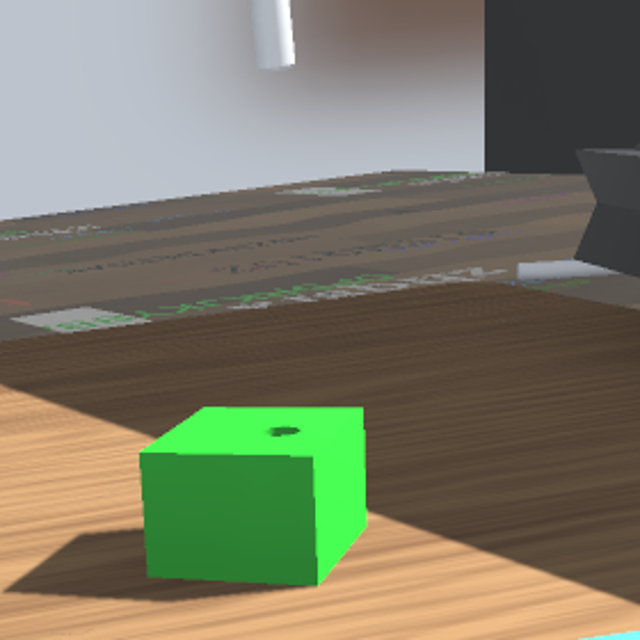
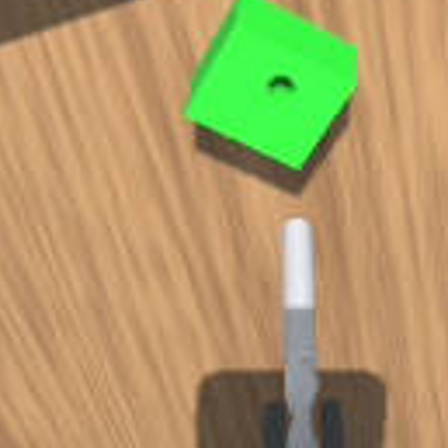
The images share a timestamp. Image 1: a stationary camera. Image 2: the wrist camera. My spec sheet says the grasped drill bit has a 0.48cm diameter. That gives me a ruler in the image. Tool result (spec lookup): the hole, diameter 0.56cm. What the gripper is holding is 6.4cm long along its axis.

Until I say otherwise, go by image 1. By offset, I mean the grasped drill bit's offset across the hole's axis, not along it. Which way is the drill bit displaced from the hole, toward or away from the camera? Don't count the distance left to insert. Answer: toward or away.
toward

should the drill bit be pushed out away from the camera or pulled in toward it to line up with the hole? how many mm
pushed out away from the camera, 4 mm
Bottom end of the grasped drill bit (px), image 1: [276, 69]
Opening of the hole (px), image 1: [280, 431]
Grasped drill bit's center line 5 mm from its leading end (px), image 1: [272, 28]
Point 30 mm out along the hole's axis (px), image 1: [270, 210]
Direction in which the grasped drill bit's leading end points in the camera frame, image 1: [0.15, 0.93, 0.34]
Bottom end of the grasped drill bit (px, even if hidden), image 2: [296, 227]
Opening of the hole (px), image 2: [281, 87]
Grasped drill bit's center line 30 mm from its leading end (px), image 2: [301, 372]
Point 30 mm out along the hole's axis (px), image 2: [275, 170]
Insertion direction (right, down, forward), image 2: [-0.01, -0.57, 0.82]
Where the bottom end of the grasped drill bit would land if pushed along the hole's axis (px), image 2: [301, 84]
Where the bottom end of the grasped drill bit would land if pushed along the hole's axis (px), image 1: [292, 437]
